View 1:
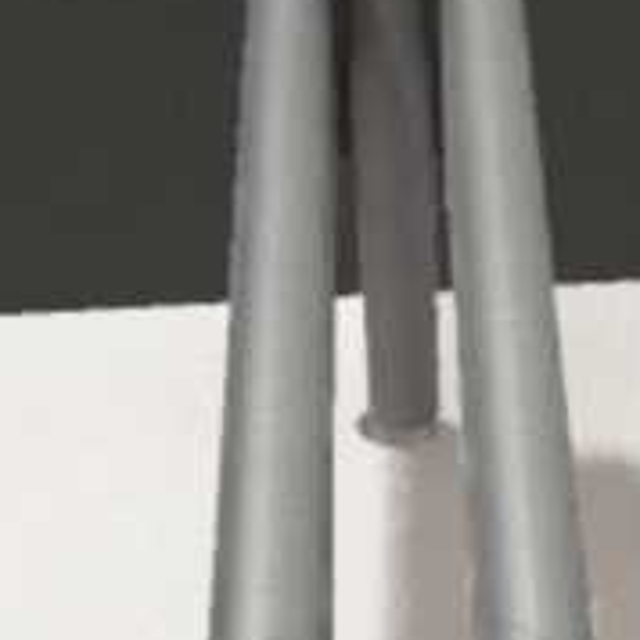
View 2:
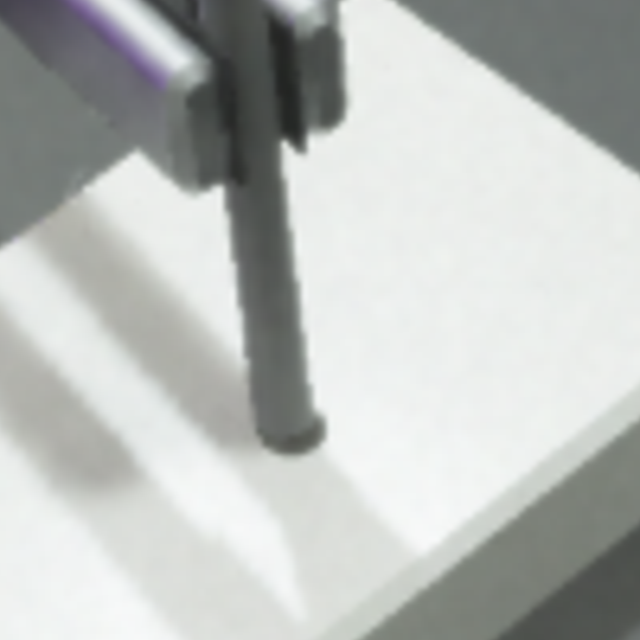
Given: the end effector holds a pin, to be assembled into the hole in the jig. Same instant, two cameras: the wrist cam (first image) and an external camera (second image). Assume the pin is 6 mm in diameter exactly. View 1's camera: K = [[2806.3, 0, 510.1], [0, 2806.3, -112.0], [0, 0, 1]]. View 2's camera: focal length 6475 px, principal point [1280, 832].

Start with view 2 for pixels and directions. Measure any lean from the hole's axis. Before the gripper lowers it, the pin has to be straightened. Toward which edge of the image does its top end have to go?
Left
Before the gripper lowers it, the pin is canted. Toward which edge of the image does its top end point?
Right
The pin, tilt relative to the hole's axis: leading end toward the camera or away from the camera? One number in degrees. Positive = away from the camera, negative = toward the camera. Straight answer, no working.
-7
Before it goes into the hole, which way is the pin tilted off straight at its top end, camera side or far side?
Far side
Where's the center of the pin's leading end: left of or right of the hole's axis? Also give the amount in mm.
Left, 1 mm
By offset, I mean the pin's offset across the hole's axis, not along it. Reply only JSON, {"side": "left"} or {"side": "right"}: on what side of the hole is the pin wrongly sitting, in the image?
{"side": "left"}
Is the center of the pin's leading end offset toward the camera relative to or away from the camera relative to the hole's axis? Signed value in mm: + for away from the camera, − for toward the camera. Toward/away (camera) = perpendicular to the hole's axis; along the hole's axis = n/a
0
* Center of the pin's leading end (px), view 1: [404, 408]
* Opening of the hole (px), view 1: [397, 424]
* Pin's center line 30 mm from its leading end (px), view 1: [390, 92]
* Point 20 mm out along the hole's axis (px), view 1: [408, 208]
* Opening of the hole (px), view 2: [293, 429]
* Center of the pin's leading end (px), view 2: [284, 415]
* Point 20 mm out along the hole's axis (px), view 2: [269, 290]
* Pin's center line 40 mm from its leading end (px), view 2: [242, 92]
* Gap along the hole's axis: 2 mm
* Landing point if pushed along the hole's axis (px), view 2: [286, 428]
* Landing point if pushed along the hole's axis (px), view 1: [403, 428]
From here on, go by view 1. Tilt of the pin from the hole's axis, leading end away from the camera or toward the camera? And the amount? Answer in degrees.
Away, 5°
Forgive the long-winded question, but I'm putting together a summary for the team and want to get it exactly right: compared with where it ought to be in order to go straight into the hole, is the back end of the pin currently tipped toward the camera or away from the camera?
Toward
